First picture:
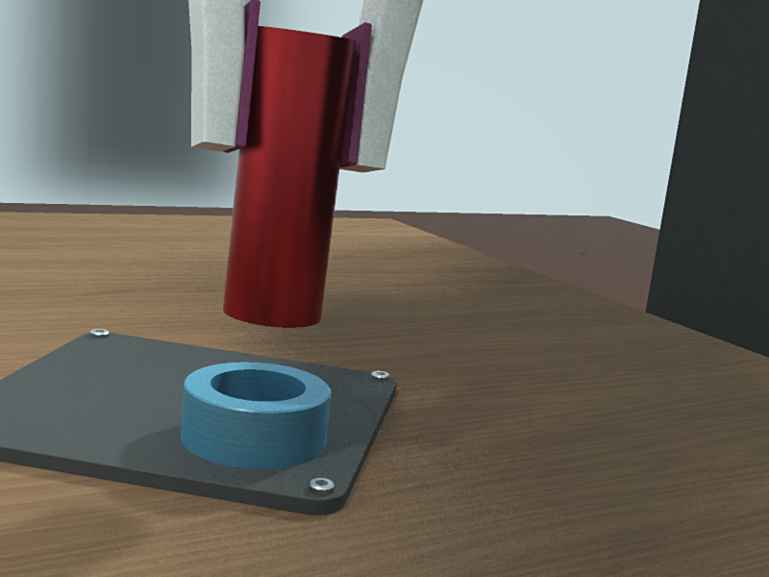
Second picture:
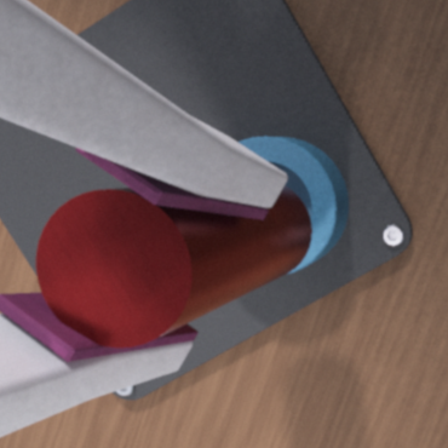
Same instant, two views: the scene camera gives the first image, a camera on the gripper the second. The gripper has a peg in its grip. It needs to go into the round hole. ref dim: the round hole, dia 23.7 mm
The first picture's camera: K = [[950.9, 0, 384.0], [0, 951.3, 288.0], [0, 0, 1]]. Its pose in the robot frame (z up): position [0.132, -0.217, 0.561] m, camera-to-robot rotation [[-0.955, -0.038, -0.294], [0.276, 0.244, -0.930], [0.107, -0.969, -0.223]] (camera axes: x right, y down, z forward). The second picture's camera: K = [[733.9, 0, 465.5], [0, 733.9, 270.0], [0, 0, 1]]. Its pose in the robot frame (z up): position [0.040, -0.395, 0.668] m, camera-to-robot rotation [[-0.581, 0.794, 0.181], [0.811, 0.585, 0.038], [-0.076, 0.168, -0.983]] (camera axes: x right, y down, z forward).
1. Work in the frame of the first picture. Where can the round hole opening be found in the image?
(258, 384)
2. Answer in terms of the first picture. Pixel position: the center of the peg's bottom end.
(272, 313)
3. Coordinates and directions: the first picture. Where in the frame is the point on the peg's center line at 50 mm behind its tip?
(296, 100)
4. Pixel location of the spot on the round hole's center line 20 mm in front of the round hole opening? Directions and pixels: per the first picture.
(264, 307)
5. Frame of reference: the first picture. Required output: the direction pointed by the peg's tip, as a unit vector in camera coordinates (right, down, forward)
[-0.13, 0.97, 0.21]
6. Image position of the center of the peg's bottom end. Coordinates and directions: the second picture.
(262, 229)
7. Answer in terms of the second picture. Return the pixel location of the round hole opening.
(267, 207)
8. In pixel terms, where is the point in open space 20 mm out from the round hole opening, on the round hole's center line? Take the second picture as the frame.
(237, 214)
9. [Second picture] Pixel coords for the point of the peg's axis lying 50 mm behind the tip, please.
(161, 256)
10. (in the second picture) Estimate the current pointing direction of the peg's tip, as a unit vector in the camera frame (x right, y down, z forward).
[0.06, -0.14, 0.99]
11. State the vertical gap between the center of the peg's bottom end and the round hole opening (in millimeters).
20.2 mm
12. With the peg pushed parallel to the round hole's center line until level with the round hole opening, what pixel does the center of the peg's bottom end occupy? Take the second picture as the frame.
(289, 220)
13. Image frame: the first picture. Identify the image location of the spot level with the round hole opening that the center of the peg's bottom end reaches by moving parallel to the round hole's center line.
(265, 394)
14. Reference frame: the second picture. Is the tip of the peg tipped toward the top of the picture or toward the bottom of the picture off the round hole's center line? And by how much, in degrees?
down, 1 degree
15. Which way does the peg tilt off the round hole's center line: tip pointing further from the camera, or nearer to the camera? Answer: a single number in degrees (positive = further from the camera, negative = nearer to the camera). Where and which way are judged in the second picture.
+1
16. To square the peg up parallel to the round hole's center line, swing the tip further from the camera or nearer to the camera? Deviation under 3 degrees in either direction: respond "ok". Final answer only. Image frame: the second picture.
ok
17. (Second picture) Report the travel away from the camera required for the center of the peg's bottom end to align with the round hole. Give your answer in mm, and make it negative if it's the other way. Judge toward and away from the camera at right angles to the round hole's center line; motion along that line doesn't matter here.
+4.7
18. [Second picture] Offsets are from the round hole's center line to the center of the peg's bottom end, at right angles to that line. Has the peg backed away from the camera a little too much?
No
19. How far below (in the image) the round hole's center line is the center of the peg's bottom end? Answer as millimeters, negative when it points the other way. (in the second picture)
+4.9
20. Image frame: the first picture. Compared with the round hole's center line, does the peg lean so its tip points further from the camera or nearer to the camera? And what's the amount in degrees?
0 degrees
